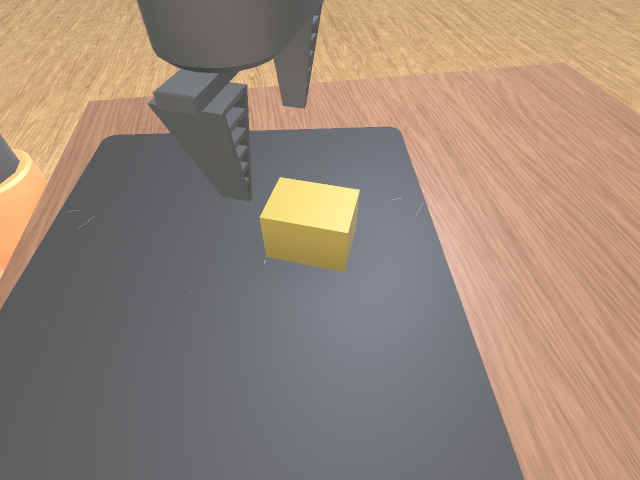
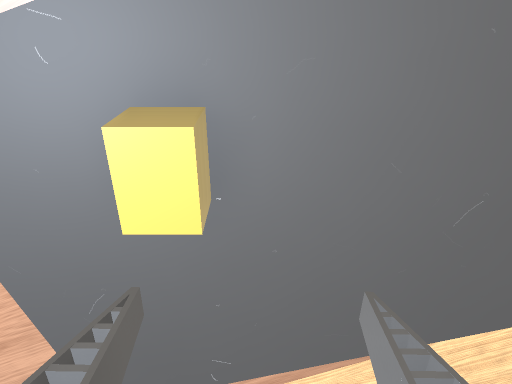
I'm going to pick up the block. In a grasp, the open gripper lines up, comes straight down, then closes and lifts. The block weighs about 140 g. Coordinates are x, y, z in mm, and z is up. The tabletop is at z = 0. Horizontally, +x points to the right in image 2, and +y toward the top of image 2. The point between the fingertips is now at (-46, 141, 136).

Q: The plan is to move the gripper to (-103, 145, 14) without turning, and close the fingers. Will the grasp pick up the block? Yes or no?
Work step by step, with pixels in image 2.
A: Open fingertips: (108, 163) and (227, 165)
Their height above the table: 14 mm
Way in: clear.
The fingers overlap it by 33 mm from their tips.
Width at the pads: 49 mm
Once gripped, the pads press on it head-on.
Weight: about 140 g
Center of mass: (165, 169), 1 mm horizontally from the middle of where it's gripped
The pads can hold that.
Answer: Yes
